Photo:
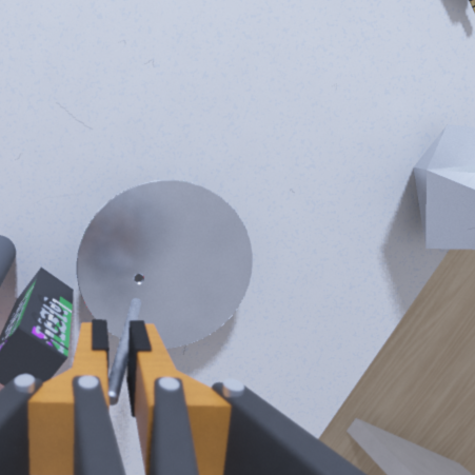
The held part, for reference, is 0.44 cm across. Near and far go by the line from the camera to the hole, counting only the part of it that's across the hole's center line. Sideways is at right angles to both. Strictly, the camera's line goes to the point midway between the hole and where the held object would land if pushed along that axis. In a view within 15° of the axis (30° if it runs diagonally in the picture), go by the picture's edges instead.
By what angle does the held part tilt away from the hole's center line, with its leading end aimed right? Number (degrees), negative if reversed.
+13
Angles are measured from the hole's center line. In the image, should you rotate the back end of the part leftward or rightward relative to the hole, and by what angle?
Rightward, 13°
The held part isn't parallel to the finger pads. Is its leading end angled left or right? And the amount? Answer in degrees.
Right, 12°
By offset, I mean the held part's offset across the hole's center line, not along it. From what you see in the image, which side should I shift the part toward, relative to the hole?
The right
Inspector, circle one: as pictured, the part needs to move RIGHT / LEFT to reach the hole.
Right
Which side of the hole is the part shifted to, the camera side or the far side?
The far side, 0.9 mm.
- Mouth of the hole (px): [138, 278]
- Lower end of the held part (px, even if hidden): [136, 302]
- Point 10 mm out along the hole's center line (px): [141, 285]
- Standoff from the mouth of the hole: 24.5 mm
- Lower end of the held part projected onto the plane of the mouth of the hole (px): [130, 283]
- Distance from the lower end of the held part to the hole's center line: 5.1 mm
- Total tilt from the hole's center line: 13°
